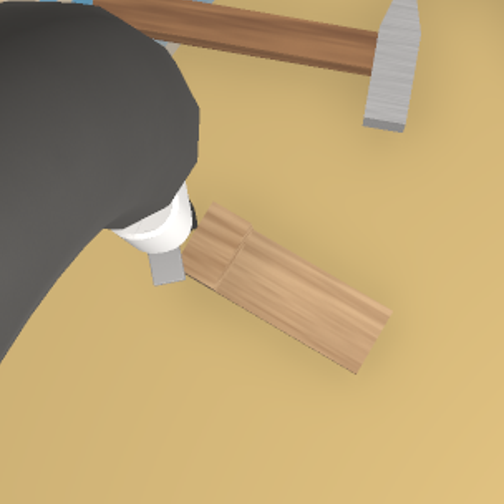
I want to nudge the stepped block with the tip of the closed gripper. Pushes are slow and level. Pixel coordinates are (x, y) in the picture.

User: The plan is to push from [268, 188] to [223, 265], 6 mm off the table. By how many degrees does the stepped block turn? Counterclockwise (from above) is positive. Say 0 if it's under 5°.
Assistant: 32
